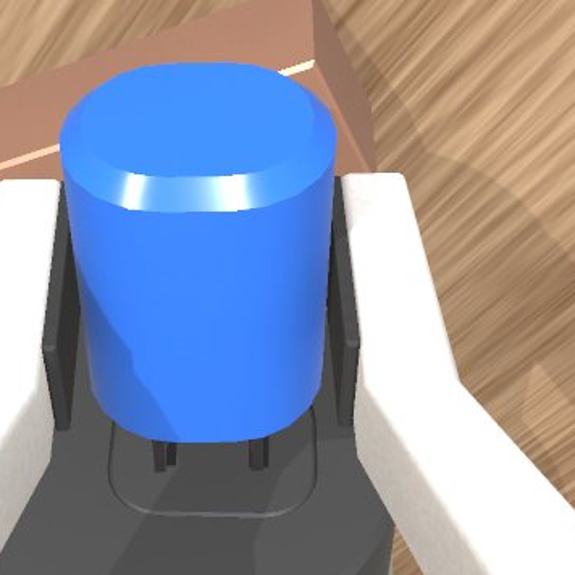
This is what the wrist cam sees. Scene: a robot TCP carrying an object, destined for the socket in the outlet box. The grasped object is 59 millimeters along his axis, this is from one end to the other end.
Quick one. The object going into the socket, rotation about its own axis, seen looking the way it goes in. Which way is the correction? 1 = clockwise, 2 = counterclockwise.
1
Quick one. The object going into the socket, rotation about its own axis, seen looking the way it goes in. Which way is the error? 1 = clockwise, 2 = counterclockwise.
2
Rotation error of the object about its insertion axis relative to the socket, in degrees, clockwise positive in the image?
-2
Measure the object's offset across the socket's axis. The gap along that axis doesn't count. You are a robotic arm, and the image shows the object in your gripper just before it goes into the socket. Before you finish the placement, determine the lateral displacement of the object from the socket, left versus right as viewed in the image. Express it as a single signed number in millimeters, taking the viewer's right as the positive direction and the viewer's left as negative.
-1 mm
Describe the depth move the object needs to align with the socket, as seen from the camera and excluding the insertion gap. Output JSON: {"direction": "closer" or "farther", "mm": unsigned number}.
{"direction": "farther", "mm": 4}
